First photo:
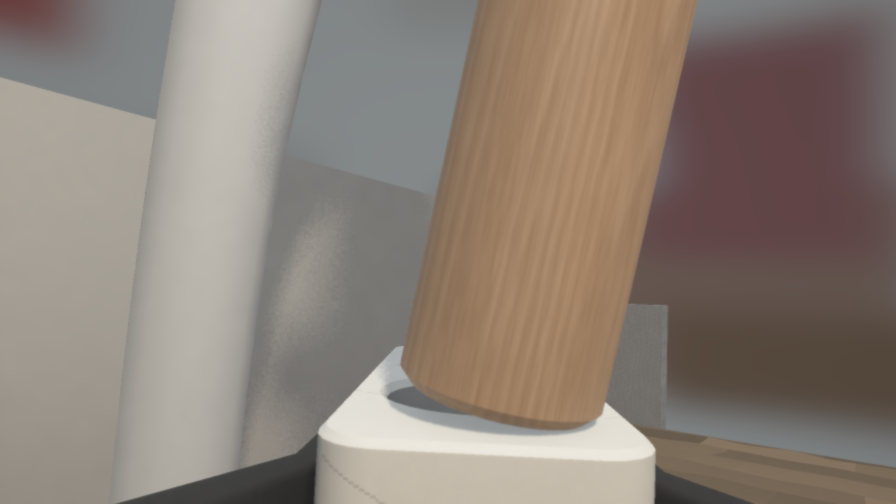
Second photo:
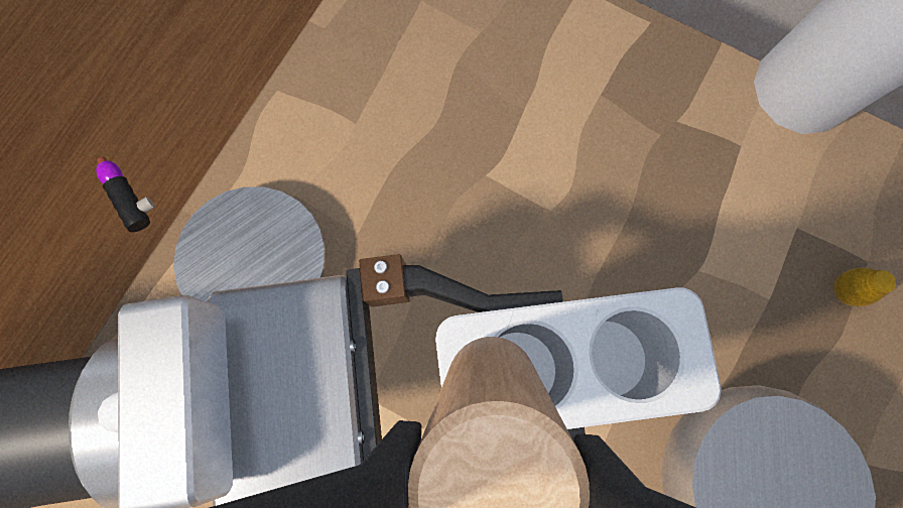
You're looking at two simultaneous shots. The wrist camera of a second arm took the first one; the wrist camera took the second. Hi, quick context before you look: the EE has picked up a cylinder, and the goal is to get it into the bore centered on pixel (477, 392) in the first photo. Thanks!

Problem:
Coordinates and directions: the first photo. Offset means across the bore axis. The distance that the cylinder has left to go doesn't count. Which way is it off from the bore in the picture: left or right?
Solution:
Right
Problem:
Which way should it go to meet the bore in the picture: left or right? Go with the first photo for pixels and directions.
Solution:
Left
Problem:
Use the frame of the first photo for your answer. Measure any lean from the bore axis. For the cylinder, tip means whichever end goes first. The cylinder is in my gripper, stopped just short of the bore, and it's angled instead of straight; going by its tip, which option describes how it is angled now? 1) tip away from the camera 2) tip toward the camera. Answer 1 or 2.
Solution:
1
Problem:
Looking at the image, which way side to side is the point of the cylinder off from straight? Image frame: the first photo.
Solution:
Left
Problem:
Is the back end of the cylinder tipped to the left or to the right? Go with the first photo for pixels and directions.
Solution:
right
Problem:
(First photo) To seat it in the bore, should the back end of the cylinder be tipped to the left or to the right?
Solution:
left
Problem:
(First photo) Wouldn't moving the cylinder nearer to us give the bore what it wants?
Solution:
No
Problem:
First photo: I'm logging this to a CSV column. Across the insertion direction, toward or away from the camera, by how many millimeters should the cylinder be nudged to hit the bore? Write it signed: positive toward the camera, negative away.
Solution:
-14.8
